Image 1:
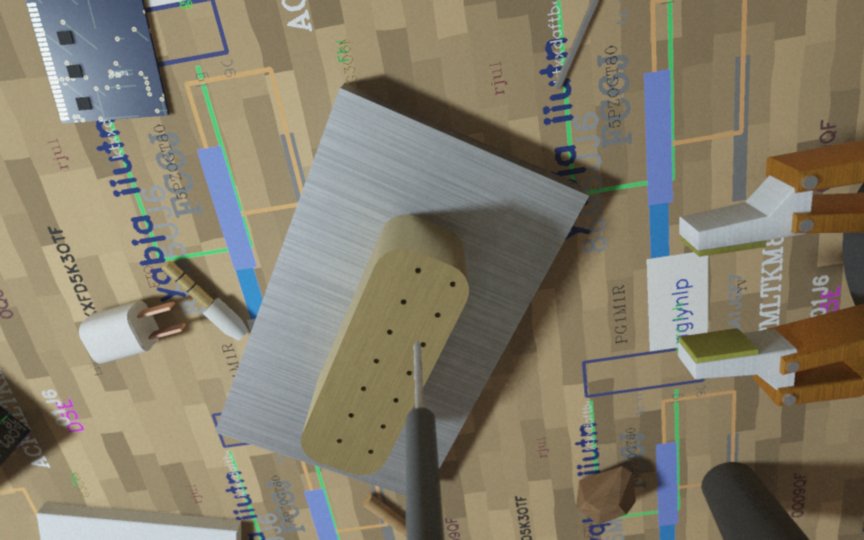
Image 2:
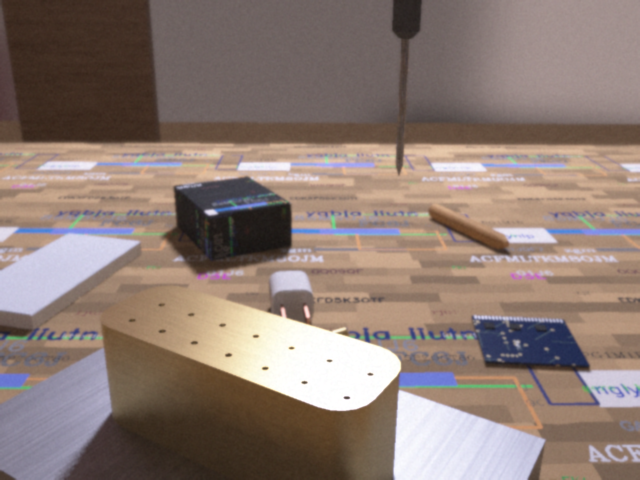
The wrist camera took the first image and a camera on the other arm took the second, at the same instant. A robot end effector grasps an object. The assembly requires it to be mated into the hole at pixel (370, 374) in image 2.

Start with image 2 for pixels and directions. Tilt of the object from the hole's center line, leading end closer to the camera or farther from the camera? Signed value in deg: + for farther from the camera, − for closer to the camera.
2

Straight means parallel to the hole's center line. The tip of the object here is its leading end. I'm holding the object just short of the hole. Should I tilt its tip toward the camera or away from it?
Toward the camera.

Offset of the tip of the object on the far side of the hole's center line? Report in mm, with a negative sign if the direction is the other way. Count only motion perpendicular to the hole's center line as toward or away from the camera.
-1

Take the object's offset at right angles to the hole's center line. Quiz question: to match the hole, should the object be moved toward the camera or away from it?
Away from it
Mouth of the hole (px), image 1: [418, 270]
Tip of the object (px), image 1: [417, 340]
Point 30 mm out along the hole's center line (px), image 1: [416, 303]
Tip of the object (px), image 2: [398, 175]
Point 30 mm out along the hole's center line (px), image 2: [373, 290]
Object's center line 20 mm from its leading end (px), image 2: [402, 105]
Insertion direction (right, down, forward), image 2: [-0.01, 0.93, 0.36]
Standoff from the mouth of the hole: 67 mm
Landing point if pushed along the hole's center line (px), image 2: [388, 377]
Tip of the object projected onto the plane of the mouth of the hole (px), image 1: [419, 257]

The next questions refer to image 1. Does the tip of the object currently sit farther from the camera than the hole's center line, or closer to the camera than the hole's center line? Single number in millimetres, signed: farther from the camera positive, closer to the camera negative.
-6

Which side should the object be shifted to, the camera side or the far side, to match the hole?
The far side, 6 mm.
